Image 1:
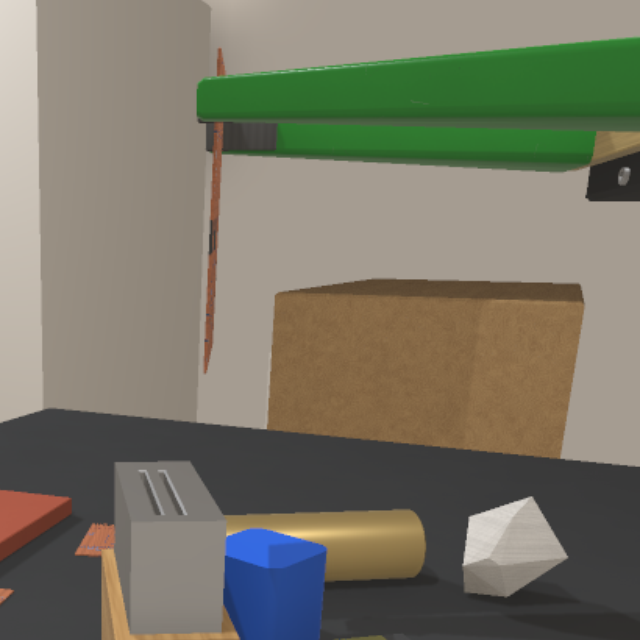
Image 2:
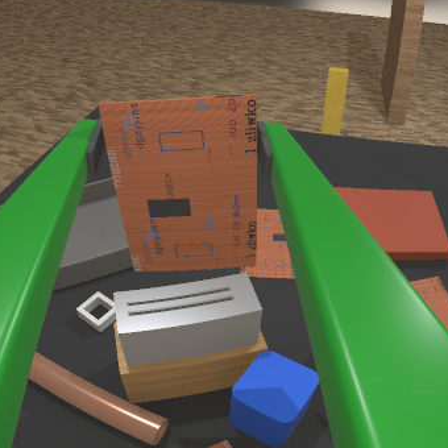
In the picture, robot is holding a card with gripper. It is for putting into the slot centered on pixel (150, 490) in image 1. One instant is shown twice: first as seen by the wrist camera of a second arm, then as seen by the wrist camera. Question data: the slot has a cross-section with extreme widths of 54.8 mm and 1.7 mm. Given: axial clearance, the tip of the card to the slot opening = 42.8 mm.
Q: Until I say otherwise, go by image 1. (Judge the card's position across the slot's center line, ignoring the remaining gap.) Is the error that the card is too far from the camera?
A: Yes

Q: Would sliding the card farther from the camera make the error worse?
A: Yes

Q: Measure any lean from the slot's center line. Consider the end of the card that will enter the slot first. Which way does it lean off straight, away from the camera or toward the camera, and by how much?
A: Away from the camera, 3.3°

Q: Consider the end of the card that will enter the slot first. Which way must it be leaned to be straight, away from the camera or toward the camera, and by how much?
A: Toward the camera, 3.3°

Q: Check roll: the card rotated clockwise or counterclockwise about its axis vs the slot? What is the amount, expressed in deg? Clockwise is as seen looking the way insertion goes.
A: Clockwise, 11.6°

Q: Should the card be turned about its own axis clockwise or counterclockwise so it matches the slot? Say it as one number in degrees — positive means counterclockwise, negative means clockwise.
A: +11.6

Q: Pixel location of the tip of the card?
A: [208, 357]

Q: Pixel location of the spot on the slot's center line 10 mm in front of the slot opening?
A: [150, 460]

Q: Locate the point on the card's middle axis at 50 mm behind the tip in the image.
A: [216, 193]

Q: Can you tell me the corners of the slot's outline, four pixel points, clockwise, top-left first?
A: [140, 470], [144, 470], [162, 513], [156, 513]

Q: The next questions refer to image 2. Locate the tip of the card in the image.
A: [195, 269]

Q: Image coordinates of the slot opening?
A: [178, 296]

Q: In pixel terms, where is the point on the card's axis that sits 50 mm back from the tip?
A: [185, 183]

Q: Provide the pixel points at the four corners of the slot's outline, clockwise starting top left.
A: [129, 302], [227, 287], [227, 289], [129, 304]

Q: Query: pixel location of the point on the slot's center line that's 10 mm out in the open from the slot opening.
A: [178, 285]

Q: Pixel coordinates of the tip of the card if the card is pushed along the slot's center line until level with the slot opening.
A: [197, 322]

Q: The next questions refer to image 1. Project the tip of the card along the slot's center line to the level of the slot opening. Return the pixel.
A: [203, 485]

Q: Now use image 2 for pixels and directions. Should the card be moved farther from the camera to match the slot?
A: Yes

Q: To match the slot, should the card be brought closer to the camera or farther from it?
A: Farther
